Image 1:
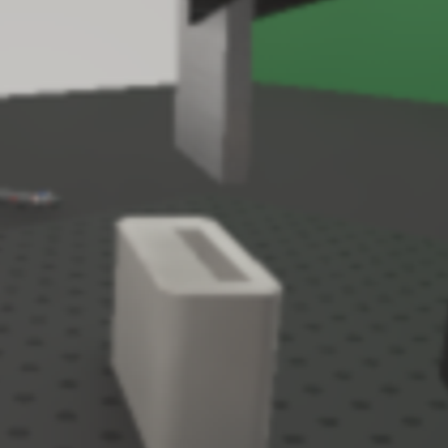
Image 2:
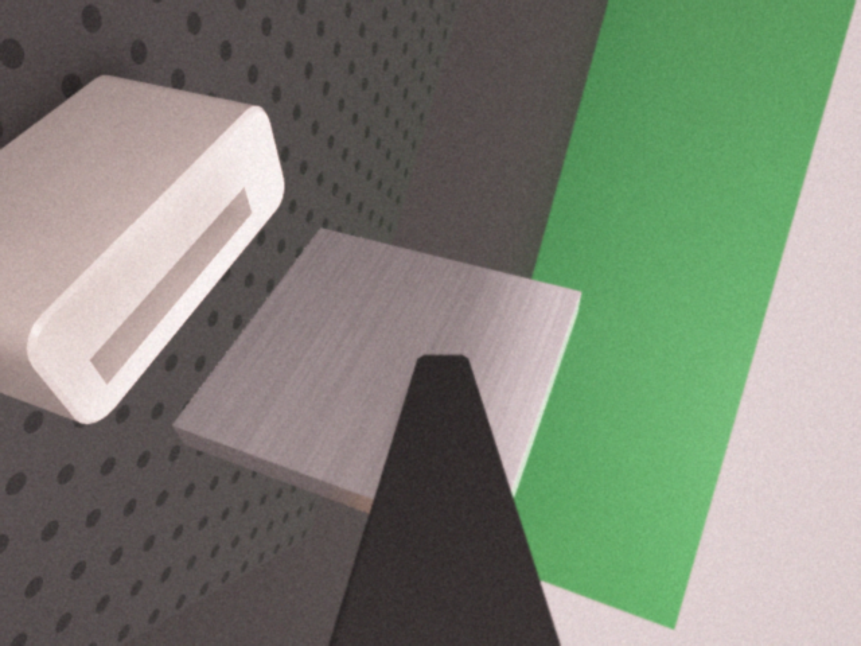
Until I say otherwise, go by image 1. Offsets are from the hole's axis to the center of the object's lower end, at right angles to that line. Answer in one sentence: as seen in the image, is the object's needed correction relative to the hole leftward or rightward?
Its needed correction is rightward.
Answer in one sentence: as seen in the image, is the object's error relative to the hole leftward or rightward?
Its error is leftward.
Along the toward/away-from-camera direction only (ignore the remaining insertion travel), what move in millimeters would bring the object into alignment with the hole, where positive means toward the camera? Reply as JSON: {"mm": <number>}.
{"mm": -9.6}
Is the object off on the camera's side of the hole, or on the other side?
the camera's side
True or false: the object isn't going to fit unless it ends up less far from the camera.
False
